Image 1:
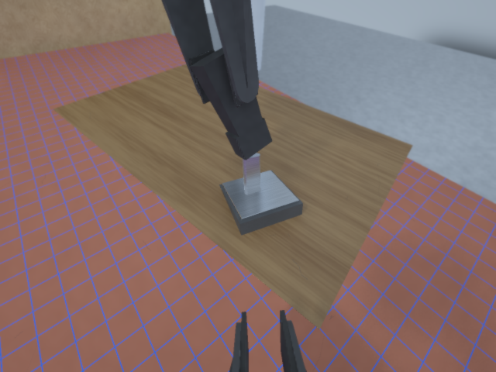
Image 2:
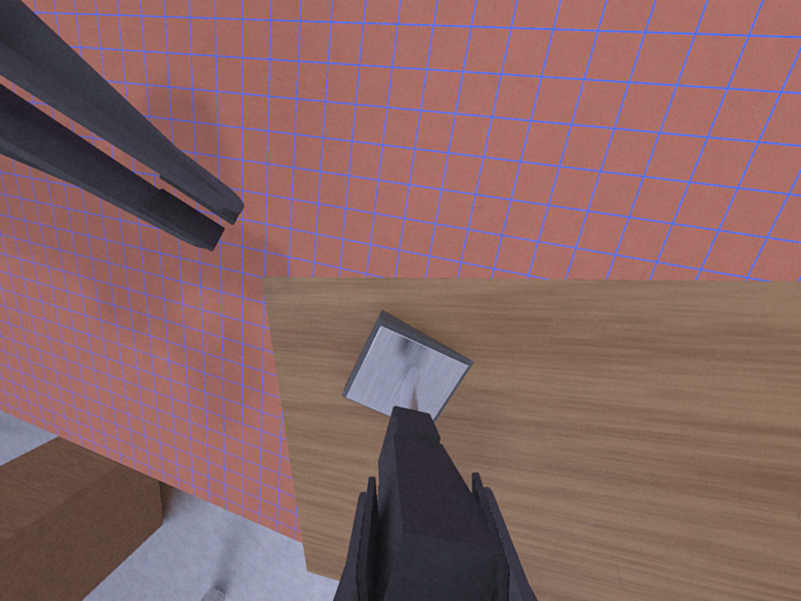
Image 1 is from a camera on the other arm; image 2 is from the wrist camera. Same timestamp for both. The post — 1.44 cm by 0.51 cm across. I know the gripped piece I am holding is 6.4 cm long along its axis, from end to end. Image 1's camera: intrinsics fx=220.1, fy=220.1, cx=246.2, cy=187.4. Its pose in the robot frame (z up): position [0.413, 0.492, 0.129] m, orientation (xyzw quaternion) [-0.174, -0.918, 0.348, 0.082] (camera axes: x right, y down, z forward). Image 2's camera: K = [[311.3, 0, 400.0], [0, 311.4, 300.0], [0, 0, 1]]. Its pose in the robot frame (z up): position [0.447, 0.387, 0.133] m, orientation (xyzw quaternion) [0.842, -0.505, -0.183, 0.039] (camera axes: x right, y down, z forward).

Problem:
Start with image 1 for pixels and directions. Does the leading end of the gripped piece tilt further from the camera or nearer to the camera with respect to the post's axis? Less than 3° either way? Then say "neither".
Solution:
Further

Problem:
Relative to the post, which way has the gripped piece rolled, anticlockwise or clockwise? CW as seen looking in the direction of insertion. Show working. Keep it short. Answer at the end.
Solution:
Across its leading end, its midline runs from (240, 157) to (266, 138)
Matched to the post, that would run from (238, 156) to (268, 139)
So it's rolled about 9° anticlockwise
=> Anticlockwise

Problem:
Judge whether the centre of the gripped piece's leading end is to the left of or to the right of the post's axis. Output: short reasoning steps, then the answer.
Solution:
Leading end at (253, 147), post at (251, 156)
Gap along the axis ≈ 6.4 mm
Pushed straight on, it lands at (253, 155)
Its miss has a component of 2.9 px to the right
Scale that way ≈ 1.32 px/mm
Offset = 2.9 / 1.32 = 2.2 mm
=> Right

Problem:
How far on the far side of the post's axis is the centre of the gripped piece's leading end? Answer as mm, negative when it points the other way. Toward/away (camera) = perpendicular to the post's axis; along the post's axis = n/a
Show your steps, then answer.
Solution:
Image 1: leading end at (253, 147), post at (251, 156)
Image 2: leading end at (404, 438), post at (407, 422)
Let g be the gap along the axis, d the offset away from image 1's camera, and s the offset to the right in image 1
s ≈ 2.2 mm
In image 1 it looks 6.2 mm out along the axis: 0.88 g + 0.48 d = 6.2
In image 2 it looks -0.8 mm across the axis (right is positive): 0.72 d - 0.7 s = -0.8
Solving: g = 6.5 mm, d = 1.0 mm
=> 1.0

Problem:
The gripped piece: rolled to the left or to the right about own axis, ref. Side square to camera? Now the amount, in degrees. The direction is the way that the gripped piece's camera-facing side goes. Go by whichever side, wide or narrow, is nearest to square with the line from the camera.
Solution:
Right, 22°

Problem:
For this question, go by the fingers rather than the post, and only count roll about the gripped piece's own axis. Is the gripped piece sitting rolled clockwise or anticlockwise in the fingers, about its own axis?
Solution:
Clockwise

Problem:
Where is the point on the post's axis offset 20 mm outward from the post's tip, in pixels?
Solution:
(249, 130)

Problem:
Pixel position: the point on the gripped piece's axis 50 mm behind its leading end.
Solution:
(225, 80)

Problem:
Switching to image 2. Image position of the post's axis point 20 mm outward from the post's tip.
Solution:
(404, 461)

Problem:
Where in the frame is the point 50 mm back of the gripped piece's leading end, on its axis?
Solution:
(426, 539)

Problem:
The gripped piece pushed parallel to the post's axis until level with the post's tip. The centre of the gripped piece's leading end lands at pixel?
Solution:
(405, 427)

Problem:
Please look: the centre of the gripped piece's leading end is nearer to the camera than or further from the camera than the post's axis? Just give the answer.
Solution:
Further

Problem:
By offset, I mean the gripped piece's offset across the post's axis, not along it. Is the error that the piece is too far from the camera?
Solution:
Yes
